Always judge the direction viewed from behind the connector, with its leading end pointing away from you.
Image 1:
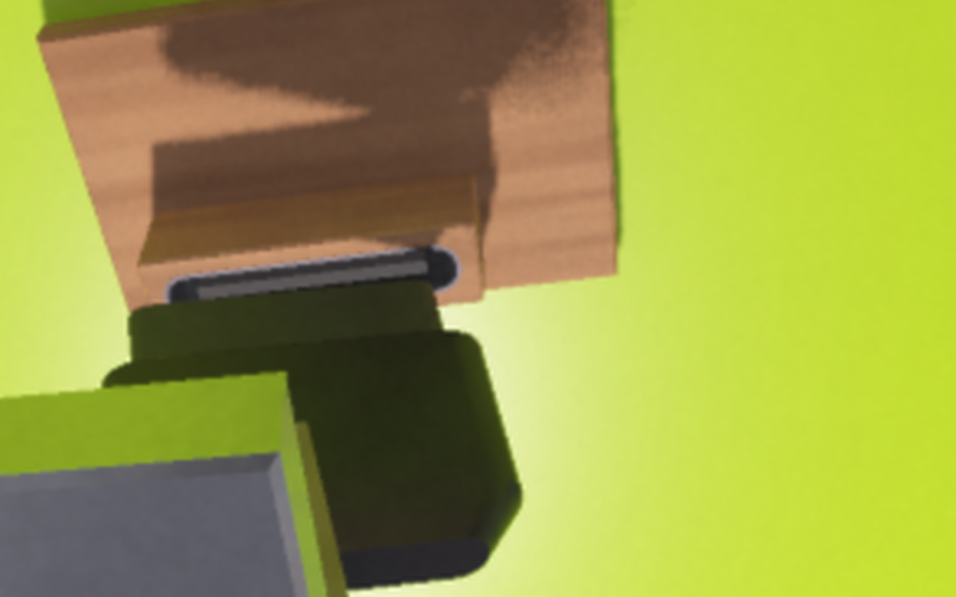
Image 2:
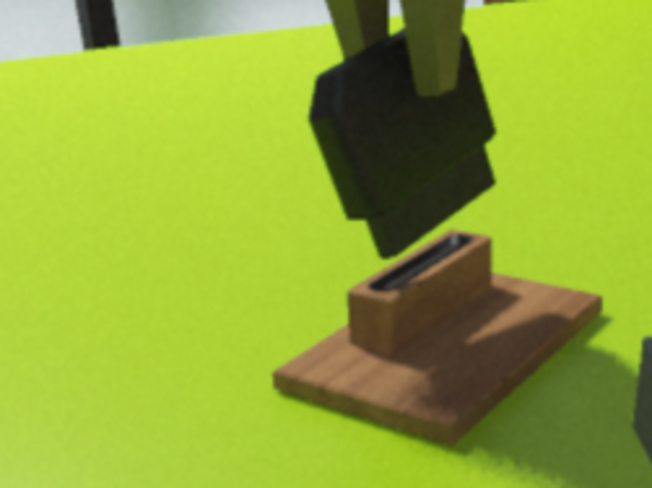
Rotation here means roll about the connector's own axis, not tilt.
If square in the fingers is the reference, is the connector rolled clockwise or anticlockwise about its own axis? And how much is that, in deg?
clockwise, 6°
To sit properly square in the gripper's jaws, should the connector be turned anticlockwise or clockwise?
anticlockwise
